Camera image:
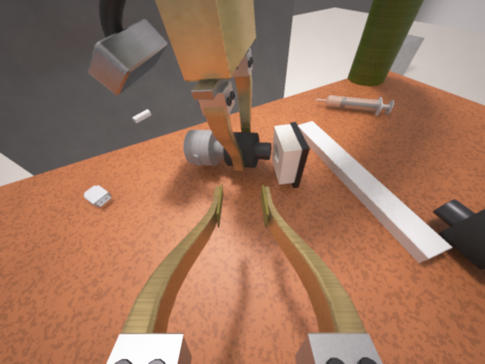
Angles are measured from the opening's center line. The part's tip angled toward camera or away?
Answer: toward
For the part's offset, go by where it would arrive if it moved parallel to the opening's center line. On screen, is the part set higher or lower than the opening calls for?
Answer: higher
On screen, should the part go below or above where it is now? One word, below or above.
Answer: below
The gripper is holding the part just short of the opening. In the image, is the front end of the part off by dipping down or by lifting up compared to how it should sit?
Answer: down
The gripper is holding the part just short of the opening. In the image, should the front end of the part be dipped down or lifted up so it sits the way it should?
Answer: up
